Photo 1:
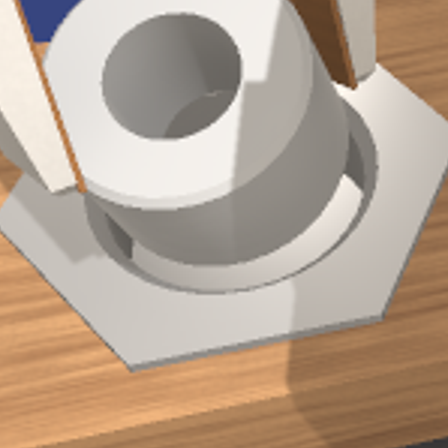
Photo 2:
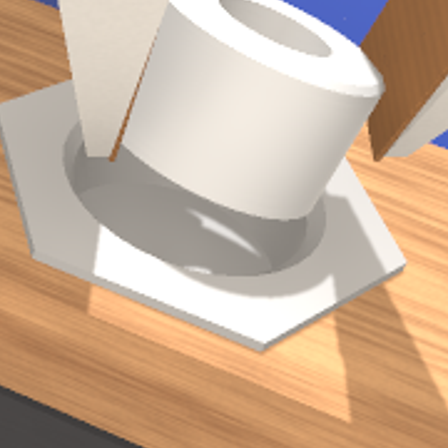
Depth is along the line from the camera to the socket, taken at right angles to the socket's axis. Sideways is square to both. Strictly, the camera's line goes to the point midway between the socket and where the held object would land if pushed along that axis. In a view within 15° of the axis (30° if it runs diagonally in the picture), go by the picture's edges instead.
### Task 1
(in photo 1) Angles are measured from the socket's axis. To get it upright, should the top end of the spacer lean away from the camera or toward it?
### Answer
away

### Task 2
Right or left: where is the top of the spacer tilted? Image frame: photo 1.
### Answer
left

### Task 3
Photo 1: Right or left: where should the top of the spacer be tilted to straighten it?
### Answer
right
